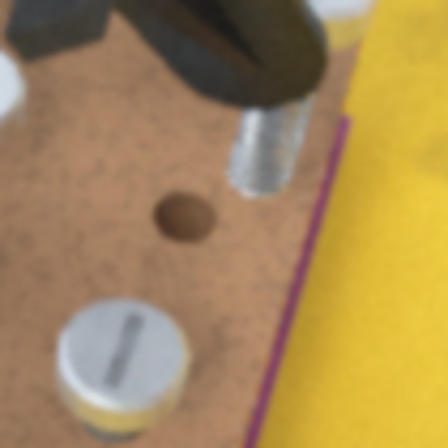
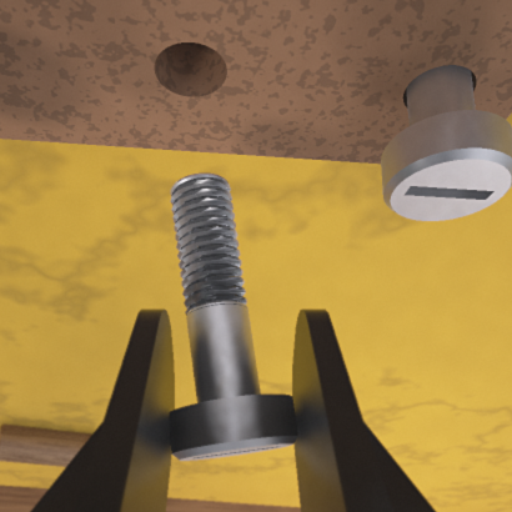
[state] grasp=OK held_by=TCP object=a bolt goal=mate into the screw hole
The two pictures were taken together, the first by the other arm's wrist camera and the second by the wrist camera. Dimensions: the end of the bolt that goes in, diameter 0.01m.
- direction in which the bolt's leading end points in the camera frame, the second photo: [-0.14, -0.97, 0.18]
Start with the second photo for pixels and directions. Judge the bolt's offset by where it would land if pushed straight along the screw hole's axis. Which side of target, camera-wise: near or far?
Far.
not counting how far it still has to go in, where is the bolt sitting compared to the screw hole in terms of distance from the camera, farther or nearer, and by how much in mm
farther, 10.2 mm
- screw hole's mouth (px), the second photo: (190, 71)
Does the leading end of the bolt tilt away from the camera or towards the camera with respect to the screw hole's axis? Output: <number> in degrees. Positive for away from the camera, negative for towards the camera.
-2
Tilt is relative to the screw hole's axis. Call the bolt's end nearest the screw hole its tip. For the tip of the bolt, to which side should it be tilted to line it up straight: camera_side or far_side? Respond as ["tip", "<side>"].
["tip", "far_side"]
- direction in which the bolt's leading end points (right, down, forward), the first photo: [-0.17, 0.73, 0.66]
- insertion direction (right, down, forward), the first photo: [-0.10, 0.65, 0.76]
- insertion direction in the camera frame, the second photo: [0.00, -0.97, 0.23]
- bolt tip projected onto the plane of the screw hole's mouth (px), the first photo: (246, 225)
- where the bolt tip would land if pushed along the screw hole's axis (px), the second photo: (200, 117)
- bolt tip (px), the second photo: (199, 188)
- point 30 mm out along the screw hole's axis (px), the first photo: (206, 102)
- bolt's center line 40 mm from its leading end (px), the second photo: (233, 432)
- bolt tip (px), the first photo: (257, 177)
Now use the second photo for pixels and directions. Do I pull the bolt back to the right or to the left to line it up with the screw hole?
left
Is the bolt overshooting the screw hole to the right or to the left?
right
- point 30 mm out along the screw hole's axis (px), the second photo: (187, 256)
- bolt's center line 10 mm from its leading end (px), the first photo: (270, 133)
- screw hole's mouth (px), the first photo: (184, 217)
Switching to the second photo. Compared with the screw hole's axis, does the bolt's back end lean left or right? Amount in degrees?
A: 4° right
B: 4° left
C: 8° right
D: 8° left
C
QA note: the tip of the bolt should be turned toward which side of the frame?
Right
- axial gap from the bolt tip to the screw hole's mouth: 13.2 mm
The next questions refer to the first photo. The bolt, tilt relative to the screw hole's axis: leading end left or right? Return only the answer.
left
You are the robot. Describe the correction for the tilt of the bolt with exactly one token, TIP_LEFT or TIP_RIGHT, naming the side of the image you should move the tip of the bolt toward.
TIP_RIGHT
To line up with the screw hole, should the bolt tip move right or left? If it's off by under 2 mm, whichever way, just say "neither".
left
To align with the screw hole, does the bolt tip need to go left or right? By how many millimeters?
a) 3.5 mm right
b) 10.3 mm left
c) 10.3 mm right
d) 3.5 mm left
b
